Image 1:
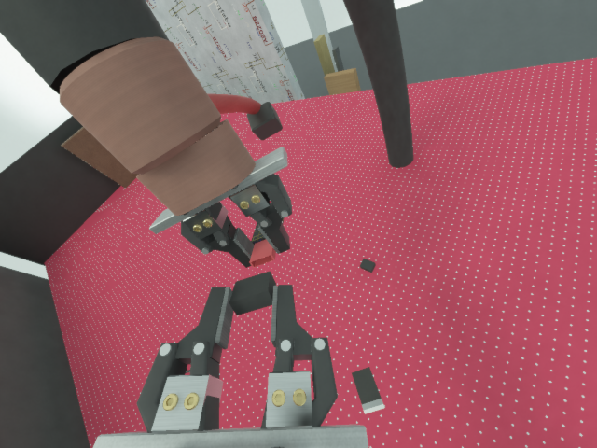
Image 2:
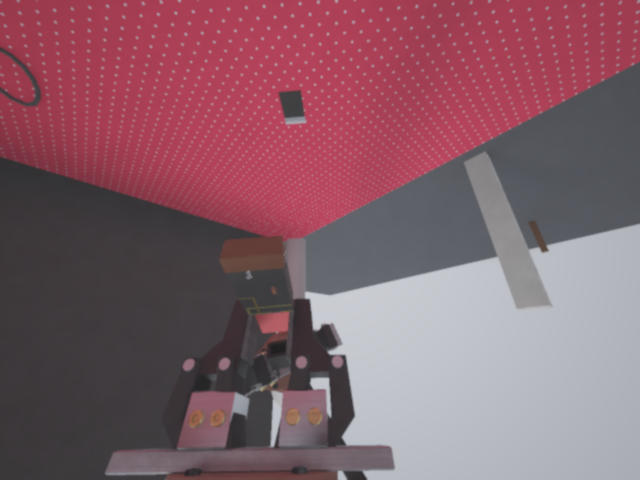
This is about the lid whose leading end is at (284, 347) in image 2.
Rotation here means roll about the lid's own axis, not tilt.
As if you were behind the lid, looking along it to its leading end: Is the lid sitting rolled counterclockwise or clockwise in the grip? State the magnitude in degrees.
Counterclockwise, 17 degrees
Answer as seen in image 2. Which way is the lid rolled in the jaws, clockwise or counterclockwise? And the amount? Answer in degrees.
Clockwise, 17 degrees
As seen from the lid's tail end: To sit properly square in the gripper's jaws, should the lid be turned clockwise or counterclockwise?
Clockwise
